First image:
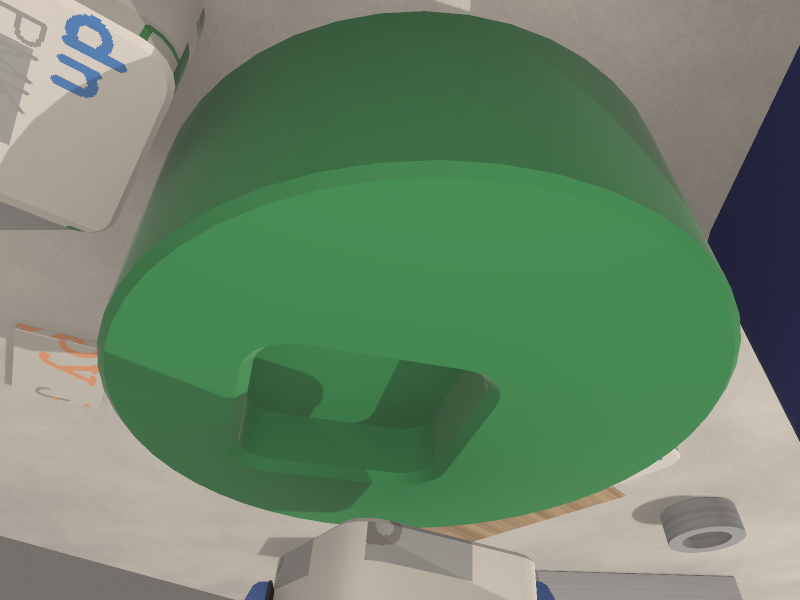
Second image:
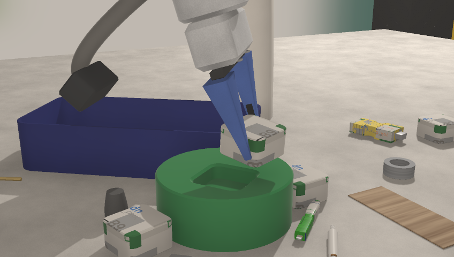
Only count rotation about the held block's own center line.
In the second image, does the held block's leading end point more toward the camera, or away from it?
away

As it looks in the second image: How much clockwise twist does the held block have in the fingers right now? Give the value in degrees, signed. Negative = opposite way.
30

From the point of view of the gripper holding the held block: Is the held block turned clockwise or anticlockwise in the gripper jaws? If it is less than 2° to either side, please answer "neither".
clockwise

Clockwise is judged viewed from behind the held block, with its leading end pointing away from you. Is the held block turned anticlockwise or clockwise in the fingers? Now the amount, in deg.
30° clockwise

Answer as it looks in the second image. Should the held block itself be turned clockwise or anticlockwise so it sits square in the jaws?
anticlockwise
